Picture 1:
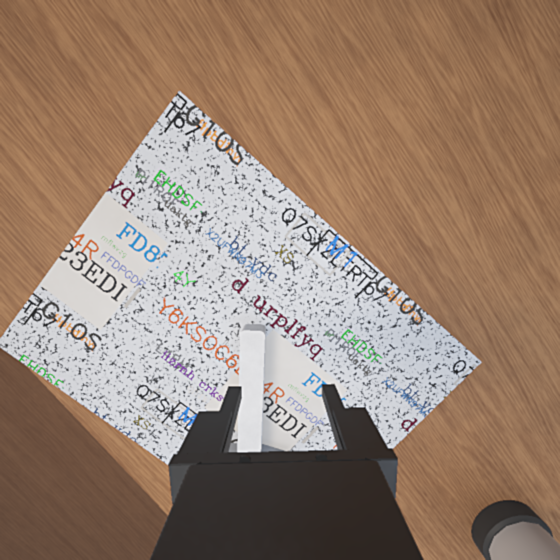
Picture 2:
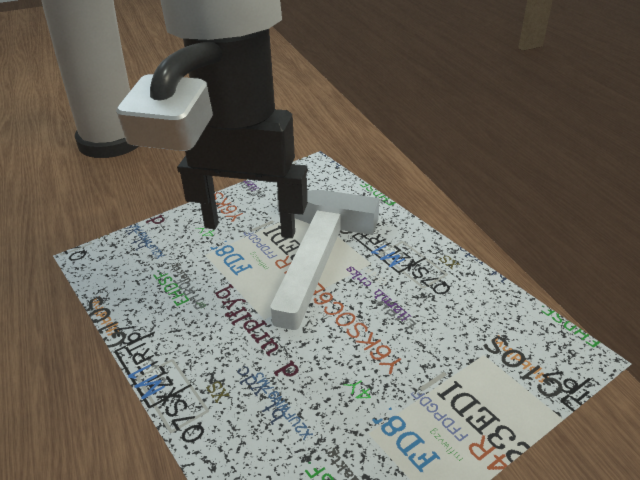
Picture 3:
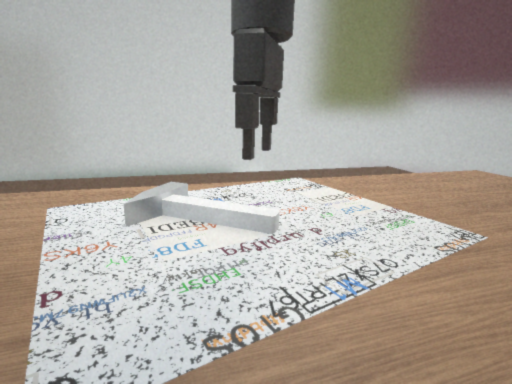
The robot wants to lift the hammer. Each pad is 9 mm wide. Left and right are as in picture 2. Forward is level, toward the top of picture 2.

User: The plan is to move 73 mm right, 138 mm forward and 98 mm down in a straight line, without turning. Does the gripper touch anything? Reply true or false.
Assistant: true
